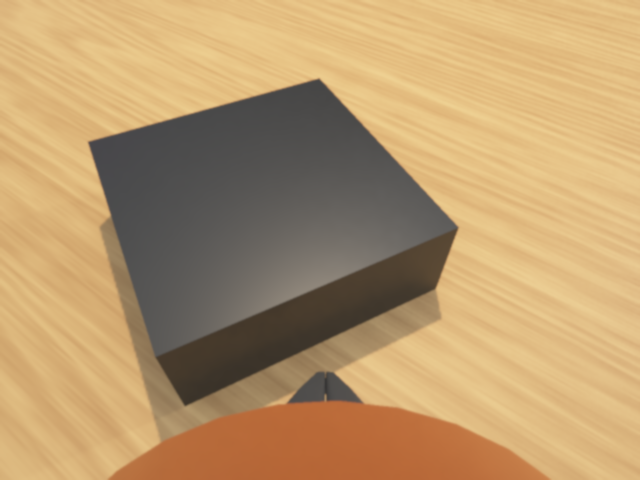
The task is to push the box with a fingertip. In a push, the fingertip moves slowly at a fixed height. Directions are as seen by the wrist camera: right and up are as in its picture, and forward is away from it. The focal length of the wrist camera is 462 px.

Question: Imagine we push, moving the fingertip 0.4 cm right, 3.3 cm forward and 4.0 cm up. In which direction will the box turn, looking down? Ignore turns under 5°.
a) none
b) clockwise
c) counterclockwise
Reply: c

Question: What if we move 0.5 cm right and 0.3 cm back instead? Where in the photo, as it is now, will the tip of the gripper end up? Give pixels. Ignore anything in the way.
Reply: (338, 379)

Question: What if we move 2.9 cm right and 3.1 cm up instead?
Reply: (407, 289)
